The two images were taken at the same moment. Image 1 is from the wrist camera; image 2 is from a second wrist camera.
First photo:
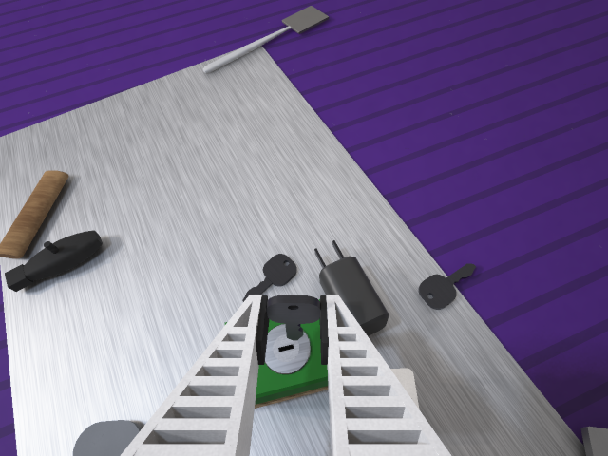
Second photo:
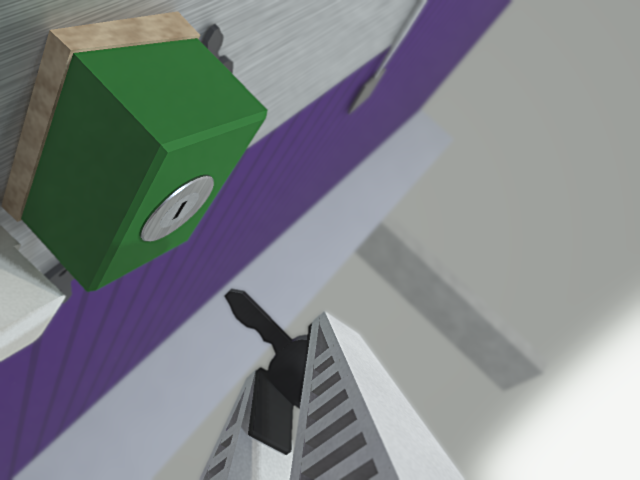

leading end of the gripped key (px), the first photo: [295, 338]
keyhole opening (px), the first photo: [286, 348]
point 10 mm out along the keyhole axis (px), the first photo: [283, 344]
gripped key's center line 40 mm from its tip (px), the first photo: [293, 300]
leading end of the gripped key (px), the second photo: [227, 291]
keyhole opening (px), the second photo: [179, 210]
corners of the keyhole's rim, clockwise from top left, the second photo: [182, 202], [187, 200], [177, 217], [171, 220]
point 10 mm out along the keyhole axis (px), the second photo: [205, 237]
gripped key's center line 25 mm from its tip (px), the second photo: [292, 358]
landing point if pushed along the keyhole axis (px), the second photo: [166, 226]
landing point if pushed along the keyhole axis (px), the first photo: [299, 348]
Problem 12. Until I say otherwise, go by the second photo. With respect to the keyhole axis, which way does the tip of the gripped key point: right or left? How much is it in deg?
left, 1.3°
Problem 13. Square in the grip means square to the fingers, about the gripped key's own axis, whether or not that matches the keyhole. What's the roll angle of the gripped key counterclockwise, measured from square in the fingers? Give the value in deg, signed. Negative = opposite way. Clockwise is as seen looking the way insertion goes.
-0.4
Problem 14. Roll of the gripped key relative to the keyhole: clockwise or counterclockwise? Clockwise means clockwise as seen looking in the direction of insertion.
clockwise
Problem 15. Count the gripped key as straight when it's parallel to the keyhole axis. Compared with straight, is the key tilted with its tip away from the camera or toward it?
It's tilted with its tip toward the camera.
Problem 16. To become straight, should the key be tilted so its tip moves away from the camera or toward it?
It should be tilted so its tip moves away from the camera.
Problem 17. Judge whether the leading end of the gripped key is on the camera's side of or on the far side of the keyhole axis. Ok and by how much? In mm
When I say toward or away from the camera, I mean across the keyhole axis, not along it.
far side, 3.5 mm
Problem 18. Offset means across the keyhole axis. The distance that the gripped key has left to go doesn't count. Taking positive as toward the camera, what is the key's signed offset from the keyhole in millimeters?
-3.5 mm
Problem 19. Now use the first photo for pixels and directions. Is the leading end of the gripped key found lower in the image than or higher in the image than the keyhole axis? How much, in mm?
lower, 0.3 mm
